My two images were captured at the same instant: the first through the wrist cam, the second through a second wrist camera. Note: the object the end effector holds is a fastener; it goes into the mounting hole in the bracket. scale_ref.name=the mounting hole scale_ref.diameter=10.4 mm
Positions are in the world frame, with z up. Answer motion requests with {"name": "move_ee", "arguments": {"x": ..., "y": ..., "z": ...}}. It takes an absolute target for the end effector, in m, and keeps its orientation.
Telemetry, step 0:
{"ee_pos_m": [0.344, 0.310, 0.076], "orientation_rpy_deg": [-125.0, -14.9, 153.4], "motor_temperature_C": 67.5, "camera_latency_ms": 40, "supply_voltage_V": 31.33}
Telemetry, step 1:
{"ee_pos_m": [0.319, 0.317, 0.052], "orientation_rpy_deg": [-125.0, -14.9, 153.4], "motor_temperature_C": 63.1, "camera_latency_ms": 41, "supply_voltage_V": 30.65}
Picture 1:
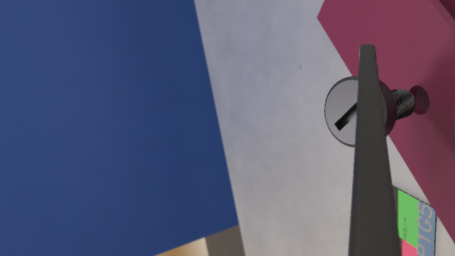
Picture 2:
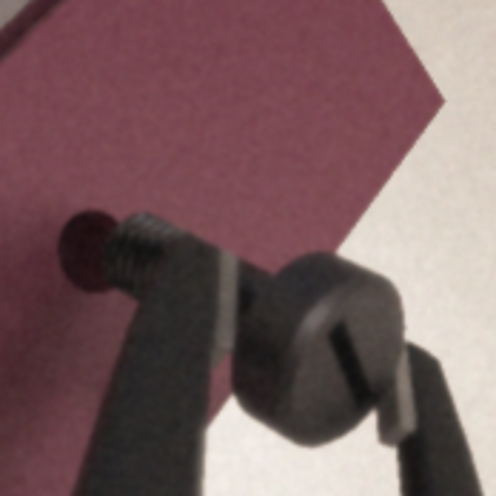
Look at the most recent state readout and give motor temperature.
63.1 C

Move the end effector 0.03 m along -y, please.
{"name": "move_ee", "arguments": {"x": 0.319, "y": 0.287, "z": 0.052}}

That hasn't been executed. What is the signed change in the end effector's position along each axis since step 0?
[-0.025, 0.007, -0.024]
